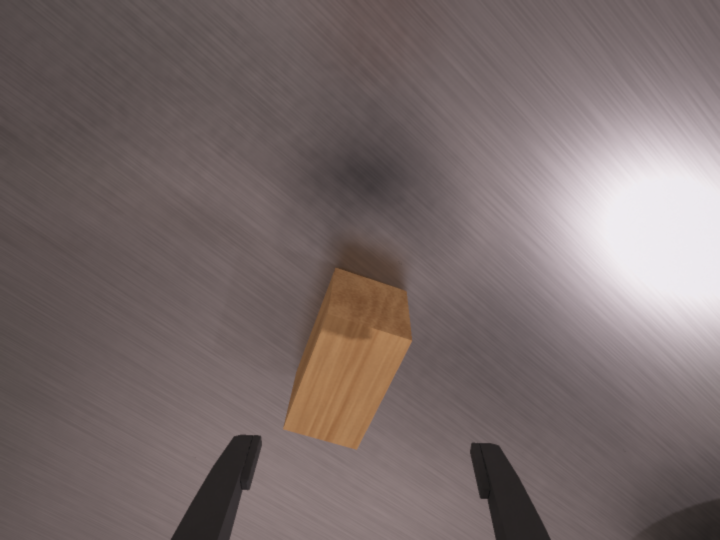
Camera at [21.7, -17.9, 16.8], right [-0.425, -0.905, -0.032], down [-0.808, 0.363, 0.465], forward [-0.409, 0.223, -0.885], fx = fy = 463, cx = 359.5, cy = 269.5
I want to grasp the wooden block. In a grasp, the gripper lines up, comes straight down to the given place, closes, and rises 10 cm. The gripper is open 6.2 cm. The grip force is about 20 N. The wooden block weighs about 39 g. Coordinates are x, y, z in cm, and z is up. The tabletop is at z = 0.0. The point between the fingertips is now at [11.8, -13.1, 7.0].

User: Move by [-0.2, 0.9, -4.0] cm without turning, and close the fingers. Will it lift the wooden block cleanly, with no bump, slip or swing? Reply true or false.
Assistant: true
